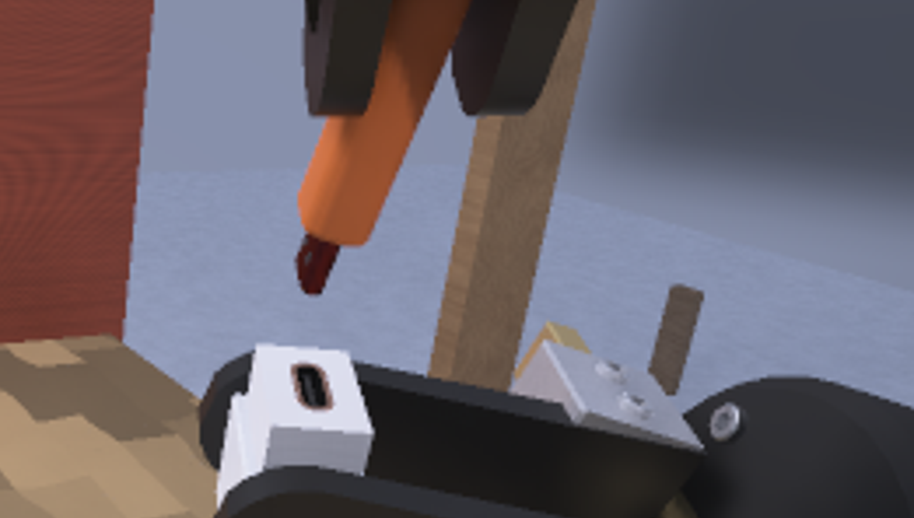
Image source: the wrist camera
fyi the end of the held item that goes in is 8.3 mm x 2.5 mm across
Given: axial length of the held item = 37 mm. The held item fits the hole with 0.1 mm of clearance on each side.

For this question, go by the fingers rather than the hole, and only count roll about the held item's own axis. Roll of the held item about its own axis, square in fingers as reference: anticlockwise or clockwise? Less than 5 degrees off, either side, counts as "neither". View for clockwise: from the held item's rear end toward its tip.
neither
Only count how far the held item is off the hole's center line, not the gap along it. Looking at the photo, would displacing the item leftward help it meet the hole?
No
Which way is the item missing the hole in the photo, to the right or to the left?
It's missing it to the left.
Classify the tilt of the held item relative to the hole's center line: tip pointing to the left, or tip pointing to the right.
left
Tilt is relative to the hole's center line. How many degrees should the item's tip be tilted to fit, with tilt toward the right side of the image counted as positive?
9.7°
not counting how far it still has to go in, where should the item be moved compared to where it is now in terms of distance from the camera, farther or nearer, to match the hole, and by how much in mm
nearer, 4.0 mm
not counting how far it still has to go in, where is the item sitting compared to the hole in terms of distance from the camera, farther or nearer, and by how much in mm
farther, 4.0 mm
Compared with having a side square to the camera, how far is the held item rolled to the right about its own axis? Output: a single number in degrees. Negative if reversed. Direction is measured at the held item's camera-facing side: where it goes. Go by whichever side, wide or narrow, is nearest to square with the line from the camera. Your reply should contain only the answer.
15.5
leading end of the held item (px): [307, 278]
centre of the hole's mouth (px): [311, 386]
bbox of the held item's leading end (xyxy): [294, 260, 321, 297]
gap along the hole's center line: 11.1 mm
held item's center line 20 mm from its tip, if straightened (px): [342, 103]
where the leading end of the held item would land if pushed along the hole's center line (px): [290, 363]
